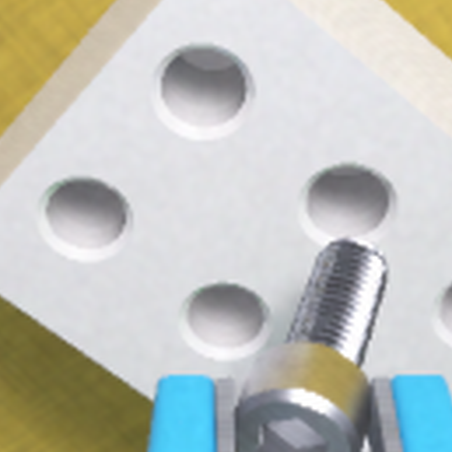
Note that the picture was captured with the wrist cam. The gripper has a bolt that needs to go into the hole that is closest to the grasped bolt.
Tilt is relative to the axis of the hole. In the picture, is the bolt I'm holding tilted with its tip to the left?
No

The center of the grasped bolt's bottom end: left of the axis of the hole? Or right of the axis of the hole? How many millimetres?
0 mm

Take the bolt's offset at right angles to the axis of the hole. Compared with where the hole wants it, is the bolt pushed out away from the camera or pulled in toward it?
Pushed out

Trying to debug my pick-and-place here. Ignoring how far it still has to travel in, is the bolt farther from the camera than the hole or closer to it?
Farther

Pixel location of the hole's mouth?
[347, 207]

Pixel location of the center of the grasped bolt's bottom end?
[353, 266]

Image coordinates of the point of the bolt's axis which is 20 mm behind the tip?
[323, 353]

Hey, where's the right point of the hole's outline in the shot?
[389, 205]

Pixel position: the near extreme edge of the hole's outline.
[346, 171]

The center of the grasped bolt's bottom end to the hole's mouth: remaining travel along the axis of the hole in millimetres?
10 mm

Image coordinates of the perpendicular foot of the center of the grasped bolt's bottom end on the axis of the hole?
[348, 244]

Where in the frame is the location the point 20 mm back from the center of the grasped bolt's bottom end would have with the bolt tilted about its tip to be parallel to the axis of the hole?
[356, 353]

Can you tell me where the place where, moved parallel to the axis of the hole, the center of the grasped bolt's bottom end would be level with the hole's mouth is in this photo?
[351, 229]
